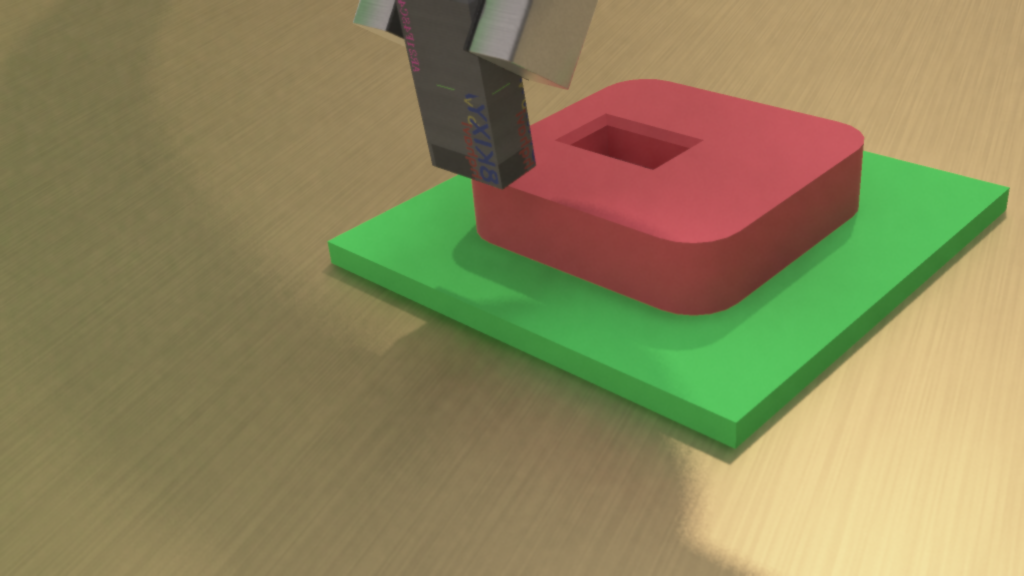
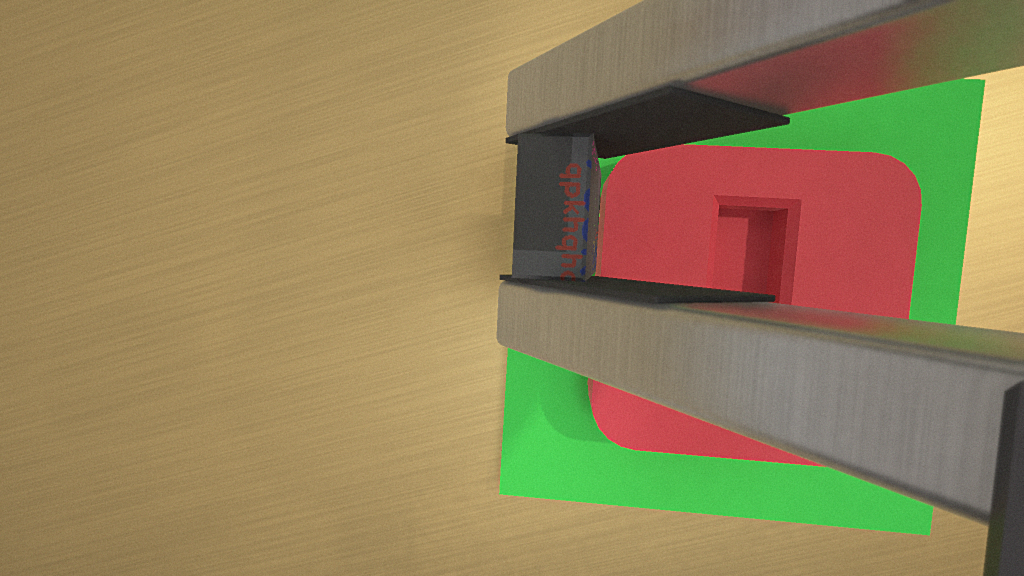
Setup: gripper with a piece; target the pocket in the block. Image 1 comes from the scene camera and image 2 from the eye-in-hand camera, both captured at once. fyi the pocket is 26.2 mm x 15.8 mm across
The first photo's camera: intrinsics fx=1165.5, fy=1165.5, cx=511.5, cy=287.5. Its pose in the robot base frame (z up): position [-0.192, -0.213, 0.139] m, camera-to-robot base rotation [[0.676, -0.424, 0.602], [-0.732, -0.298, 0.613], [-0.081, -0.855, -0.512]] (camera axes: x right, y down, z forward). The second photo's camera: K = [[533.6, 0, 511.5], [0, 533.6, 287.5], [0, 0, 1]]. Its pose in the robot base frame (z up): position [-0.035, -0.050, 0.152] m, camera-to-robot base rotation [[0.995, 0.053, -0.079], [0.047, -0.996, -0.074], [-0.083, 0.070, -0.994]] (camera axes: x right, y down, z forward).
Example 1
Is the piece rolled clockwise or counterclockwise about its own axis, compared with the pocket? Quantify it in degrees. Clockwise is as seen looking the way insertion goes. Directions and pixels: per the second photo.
Counterclockwise, 1 degree
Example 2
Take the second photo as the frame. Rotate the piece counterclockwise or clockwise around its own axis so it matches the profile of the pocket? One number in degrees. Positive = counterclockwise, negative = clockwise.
-1
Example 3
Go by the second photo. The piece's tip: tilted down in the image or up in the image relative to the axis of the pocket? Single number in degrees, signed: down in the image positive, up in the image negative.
0
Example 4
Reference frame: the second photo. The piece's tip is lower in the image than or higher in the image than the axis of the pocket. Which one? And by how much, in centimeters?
Higher, 0.90 cm
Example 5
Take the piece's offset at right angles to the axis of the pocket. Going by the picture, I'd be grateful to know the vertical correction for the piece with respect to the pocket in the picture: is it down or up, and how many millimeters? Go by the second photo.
Down, 9.0 mm
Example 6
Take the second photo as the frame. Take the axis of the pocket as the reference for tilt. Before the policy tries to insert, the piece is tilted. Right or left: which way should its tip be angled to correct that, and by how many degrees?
Left, 6 degrees
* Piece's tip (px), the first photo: (484, 167)
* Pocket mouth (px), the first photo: (628, 140)
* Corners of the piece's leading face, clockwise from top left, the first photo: (436, 167), (466, 147), (532, 168), (502, 189)
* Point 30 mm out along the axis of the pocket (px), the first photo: (624, 18)
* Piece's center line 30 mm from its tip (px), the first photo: (459, 41)
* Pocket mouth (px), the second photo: (751, 262)
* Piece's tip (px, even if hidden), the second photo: (574, 222)
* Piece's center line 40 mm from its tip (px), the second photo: (553, 208)
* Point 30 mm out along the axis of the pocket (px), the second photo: (812, 266)
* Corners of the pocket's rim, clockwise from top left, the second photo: (721, 204), (791, 207), (781, 320), (711, 315)
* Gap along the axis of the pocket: 0.76 cm
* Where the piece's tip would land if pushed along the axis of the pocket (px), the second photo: (573, 224)
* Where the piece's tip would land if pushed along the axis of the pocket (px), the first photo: (487, 198)
